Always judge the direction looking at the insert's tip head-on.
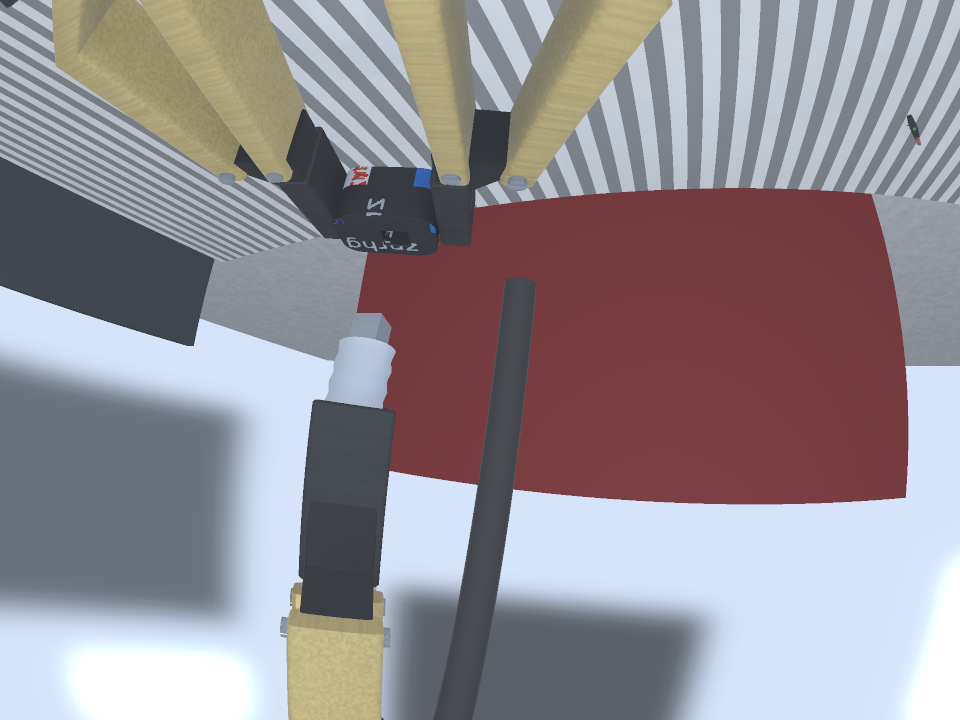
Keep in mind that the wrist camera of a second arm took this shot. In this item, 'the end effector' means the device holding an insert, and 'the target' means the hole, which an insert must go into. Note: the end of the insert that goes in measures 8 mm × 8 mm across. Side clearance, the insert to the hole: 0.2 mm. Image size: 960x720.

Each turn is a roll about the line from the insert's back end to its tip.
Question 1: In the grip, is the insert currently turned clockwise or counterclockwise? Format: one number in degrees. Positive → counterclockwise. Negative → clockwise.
-27
